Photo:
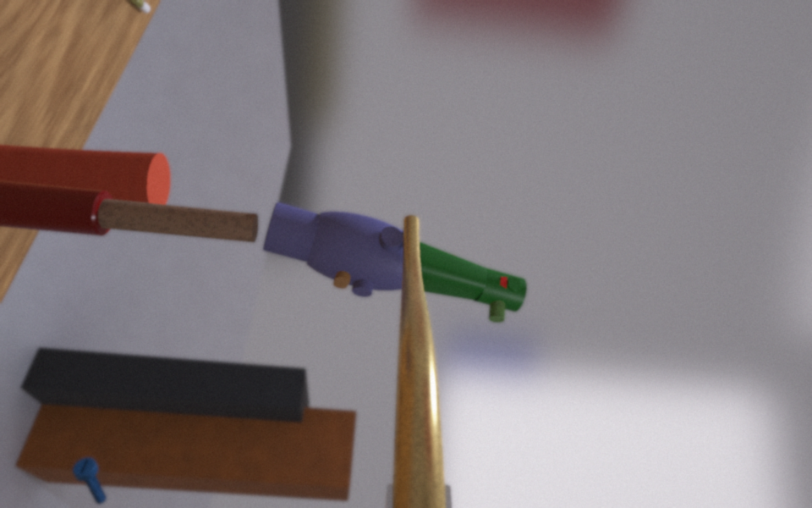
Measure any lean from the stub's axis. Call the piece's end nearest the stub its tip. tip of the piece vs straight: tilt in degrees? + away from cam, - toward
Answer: -7°
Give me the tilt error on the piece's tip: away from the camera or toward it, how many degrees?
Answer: Toward the camera, 7°
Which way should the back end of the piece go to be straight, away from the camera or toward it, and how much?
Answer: Toward the camera, 7 degrees.
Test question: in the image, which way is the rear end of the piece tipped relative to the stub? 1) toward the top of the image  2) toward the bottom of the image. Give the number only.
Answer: 2
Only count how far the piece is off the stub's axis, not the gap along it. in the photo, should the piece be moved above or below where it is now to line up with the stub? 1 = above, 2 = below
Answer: 2
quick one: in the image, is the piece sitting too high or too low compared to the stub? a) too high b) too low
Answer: a
